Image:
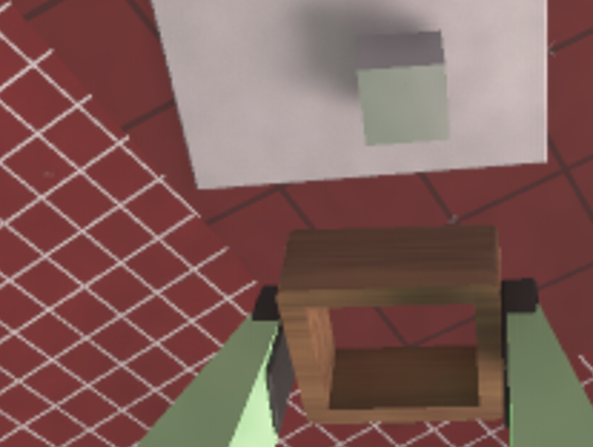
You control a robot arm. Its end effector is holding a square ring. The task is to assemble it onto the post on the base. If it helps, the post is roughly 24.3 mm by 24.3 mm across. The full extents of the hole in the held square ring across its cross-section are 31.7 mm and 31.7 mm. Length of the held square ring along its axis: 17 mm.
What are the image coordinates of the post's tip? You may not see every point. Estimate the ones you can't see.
[404, 106]
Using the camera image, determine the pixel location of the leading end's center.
[401, 298]
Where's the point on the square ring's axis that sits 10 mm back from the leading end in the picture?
[398, 334]
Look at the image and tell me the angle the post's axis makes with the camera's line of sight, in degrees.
30
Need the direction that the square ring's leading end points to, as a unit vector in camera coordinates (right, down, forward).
[-0.02, -0.68, 0.73]
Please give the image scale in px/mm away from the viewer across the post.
3.1
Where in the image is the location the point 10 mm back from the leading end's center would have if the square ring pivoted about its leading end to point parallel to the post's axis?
[402, 330]
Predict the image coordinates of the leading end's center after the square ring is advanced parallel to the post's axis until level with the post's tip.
[392, 96]
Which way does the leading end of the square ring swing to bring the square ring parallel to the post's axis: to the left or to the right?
left
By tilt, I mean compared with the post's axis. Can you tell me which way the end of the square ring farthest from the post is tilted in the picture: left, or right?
Left
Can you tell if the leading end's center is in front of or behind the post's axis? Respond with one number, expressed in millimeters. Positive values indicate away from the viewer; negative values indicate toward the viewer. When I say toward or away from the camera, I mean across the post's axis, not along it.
-3.1
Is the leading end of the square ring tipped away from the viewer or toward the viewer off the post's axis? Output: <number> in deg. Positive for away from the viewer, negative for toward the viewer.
-7
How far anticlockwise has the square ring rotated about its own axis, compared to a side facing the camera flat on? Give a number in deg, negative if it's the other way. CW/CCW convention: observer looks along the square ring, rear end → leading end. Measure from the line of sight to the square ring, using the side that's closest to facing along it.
7
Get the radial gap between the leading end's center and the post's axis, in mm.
4.6
